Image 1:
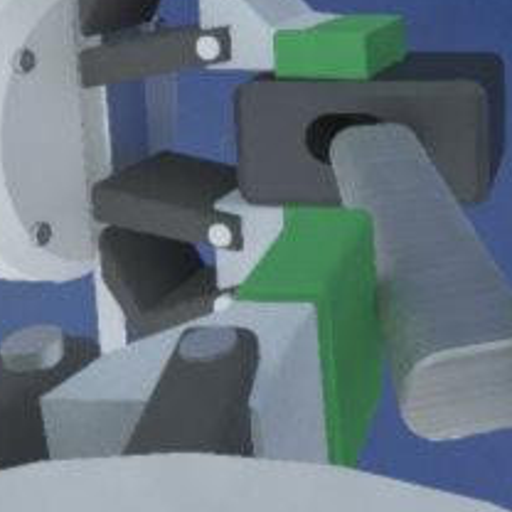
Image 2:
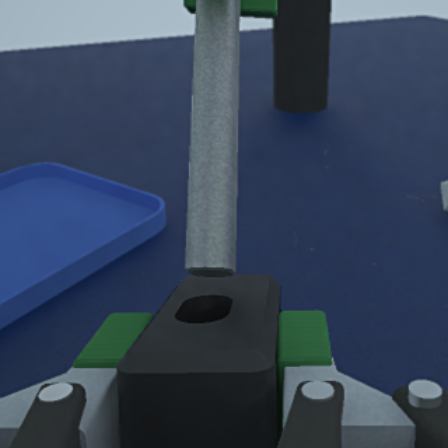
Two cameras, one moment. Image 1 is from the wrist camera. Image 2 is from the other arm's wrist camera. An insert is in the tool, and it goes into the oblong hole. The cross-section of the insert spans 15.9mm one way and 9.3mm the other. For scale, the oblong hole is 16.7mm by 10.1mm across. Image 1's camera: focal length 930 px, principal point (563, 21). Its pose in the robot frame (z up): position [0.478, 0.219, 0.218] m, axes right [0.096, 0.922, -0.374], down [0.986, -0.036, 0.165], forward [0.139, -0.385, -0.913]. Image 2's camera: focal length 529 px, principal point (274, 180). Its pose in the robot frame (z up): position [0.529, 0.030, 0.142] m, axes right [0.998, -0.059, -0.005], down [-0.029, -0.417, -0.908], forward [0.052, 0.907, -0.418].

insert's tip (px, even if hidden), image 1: (373, 149)
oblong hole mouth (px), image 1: (348, 139)
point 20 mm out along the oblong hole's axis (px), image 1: (316, 171)
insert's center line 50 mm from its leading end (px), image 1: (419, 250)
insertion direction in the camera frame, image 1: [0.04, -0.14, 0.99]
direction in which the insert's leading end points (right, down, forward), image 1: [-0.31, -0.14, 0.94]
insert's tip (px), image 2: (211, 273)
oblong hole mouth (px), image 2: (205, 308)
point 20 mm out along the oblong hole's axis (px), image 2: (201, 205)
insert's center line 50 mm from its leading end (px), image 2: (217, 53)
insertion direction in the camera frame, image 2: [0.02, 1.00, 0.09]
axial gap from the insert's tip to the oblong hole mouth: 5.1 mm
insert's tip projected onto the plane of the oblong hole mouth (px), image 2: (212, 298)
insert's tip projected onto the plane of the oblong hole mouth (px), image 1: (380, 141)

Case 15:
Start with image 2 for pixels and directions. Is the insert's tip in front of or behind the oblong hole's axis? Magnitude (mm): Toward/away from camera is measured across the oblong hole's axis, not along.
behind, 5.9 mm

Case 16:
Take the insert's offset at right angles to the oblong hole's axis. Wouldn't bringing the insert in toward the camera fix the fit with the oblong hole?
Yes

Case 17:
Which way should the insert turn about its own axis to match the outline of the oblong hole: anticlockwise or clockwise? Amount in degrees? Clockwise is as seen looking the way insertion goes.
0 degrees

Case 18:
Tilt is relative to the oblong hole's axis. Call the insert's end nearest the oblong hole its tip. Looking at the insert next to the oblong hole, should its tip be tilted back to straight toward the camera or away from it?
Its tip should be tilted back away from the camera.

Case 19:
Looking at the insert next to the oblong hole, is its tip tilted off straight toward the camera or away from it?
Its tip is tilted off toward the camera.

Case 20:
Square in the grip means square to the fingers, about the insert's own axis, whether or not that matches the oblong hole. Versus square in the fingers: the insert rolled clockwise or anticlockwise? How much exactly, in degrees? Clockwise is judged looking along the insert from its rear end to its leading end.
0 degrees

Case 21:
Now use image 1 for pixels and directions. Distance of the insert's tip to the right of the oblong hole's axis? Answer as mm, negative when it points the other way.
6.1

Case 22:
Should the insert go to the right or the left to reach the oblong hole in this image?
The left

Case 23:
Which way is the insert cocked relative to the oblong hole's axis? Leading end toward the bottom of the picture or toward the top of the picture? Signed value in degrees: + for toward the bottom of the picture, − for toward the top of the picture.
0
